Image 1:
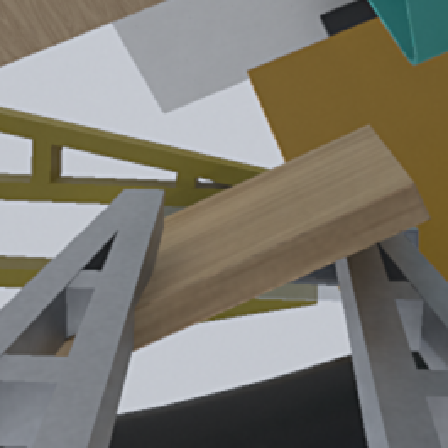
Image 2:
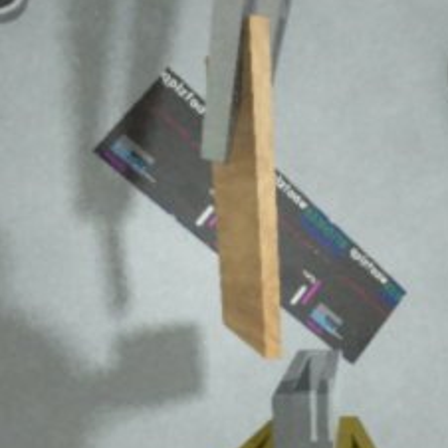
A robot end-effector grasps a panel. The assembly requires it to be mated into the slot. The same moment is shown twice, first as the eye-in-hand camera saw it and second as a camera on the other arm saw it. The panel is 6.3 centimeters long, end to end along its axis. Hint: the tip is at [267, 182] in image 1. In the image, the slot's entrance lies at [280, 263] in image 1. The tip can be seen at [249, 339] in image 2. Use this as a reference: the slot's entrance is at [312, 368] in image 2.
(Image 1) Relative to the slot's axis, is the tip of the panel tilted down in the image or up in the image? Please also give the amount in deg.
0°

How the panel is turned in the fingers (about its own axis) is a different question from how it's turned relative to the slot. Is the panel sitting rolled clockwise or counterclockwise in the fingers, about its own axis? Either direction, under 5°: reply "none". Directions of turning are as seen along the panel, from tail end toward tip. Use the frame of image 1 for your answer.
counterclockwise

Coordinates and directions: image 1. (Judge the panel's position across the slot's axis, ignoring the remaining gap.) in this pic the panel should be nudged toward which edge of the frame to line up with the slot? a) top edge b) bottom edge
b

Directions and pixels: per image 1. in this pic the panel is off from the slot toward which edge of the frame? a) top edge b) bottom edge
a

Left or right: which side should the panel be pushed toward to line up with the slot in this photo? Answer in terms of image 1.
right

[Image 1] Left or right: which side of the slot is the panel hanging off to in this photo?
left

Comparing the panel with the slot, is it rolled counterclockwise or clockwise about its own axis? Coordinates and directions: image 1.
counterclockwise

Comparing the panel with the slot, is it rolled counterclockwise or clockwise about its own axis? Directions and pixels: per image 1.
counterclockwise

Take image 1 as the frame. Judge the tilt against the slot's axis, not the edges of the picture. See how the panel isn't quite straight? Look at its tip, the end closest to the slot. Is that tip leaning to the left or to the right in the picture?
Right

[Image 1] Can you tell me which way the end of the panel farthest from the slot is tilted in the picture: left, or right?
Left

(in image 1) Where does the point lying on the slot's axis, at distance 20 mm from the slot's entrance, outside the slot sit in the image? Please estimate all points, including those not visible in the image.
[284, 296]

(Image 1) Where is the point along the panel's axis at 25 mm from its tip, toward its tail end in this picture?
[257, 210]

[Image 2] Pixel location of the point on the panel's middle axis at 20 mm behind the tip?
[244, 252]

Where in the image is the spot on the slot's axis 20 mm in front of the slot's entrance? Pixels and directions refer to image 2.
[310, 284]

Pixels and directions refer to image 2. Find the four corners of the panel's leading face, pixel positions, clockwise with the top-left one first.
[222, 324], [236, 323], [282, 358], [265, 360]

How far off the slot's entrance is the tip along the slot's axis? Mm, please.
7.5 mm

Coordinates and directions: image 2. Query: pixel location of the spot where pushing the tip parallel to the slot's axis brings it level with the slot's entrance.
[250, 371]

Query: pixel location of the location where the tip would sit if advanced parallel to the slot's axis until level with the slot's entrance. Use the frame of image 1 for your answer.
[266, 176]
